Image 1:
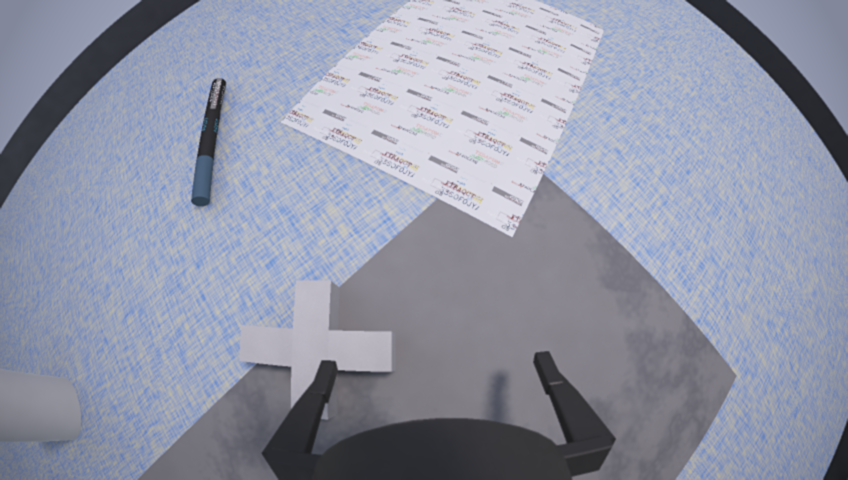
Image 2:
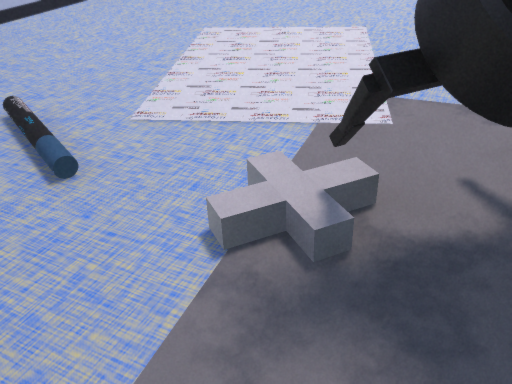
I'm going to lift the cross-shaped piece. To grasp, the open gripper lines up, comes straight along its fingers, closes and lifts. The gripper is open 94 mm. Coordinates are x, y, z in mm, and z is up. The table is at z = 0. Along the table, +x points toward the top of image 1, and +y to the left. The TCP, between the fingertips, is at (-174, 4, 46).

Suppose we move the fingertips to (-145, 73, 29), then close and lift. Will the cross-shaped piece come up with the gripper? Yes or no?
No

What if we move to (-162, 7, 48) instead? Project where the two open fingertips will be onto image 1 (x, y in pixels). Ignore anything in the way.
(331, 340) and (528, 333)

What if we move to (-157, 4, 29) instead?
(347, 334) and (523, 326)

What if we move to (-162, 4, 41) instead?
(340, 341) and (529, 333)

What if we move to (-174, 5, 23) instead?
(346, 364) and (519, 357)
